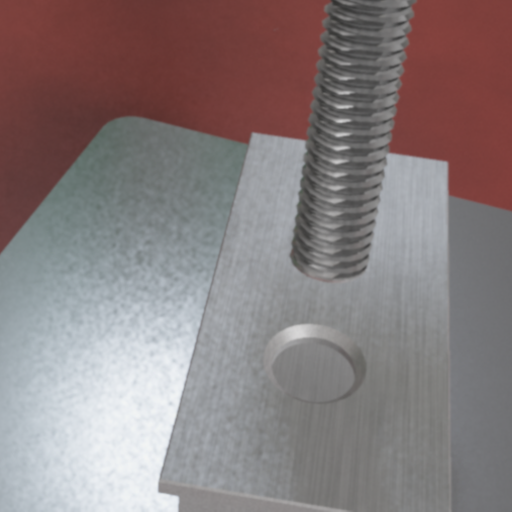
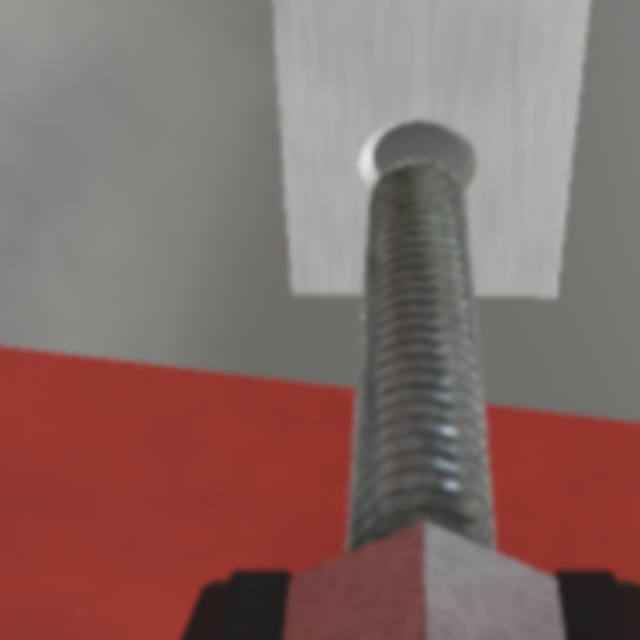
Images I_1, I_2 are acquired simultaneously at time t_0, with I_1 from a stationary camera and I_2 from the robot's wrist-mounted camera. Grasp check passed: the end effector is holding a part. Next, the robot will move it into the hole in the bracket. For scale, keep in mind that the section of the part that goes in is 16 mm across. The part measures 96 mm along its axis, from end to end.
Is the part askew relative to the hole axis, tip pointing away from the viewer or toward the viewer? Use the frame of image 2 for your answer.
Away
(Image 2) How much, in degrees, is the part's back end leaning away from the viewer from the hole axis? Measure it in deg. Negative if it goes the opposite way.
-10
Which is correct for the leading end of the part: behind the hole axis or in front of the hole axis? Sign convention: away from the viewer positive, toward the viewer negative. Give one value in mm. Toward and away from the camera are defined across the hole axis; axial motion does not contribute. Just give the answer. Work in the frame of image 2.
-9
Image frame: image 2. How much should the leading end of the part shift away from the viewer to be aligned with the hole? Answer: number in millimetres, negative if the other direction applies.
9
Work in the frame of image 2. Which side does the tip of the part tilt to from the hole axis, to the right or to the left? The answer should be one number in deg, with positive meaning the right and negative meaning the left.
0
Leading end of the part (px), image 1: [328, 262]
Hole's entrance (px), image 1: [314, 362]
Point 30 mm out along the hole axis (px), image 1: [332, 251]
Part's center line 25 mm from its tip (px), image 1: [346, 150]
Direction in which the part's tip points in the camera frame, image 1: [-0.12, 0.90, 0.42]
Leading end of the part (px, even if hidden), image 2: [417, 199]
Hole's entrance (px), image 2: [418, 165]
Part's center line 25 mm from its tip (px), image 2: [418, 290]
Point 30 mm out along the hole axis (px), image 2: [418, 284]
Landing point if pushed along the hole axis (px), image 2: [417, 127]
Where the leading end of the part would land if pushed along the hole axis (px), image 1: [317, 331]
